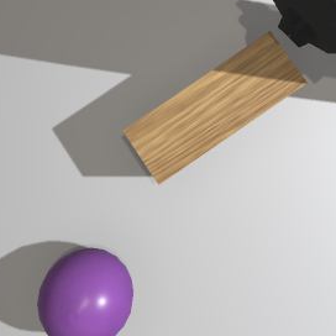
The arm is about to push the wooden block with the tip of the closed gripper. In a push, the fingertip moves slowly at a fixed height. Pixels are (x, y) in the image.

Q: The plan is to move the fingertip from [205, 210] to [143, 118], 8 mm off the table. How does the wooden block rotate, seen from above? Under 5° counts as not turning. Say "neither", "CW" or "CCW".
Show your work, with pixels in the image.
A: In the image, it goes mostly up.
The center of mass is at [213, 109].
The push's line passes left of the center of mass.
Pushing up, left of the center of mass, turns it clockwise.
Answer: CW
